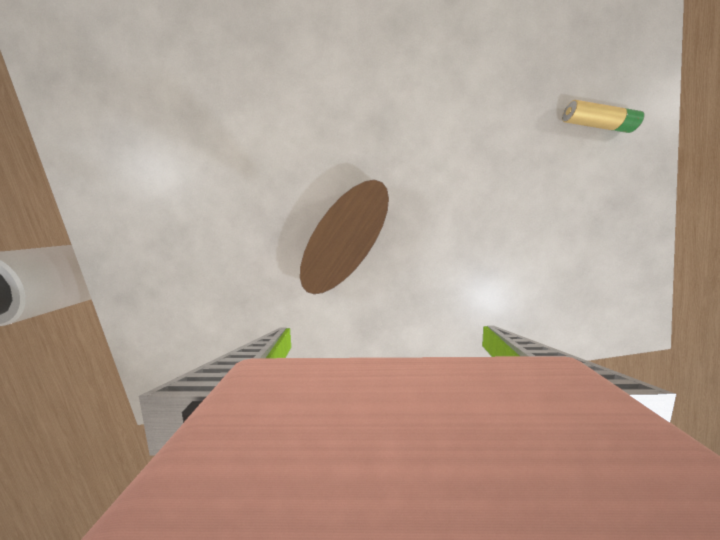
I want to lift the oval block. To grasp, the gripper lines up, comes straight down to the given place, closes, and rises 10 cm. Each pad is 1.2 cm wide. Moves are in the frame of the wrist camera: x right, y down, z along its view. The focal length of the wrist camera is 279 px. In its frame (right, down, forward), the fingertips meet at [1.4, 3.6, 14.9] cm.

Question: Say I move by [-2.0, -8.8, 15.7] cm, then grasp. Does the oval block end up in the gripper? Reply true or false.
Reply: true

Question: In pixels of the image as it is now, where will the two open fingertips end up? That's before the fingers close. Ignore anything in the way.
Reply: [307, 222] and [400, 221]

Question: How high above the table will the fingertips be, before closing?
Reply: 2.3 cm
